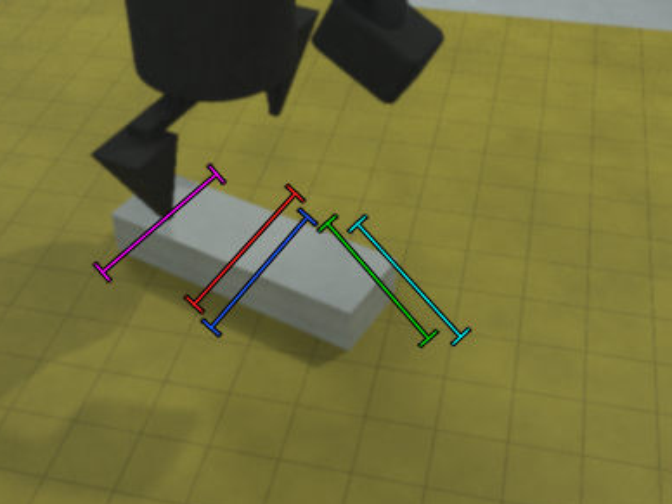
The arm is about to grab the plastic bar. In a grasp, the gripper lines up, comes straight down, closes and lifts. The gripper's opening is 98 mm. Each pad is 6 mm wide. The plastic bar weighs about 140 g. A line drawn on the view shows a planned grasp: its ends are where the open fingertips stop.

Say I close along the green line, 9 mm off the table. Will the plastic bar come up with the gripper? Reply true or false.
false
